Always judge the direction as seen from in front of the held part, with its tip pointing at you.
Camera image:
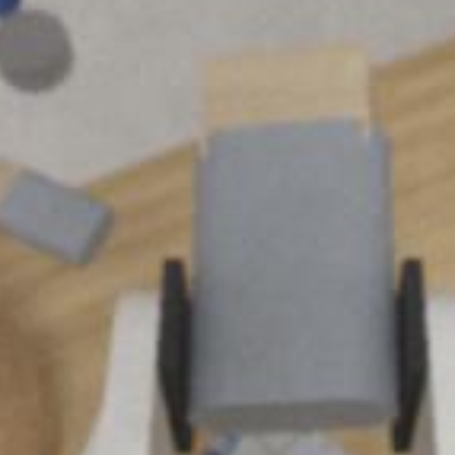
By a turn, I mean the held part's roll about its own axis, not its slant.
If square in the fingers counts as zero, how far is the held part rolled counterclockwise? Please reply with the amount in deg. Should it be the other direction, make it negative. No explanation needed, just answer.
-11

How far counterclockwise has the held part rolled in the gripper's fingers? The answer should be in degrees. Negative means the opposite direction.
-11
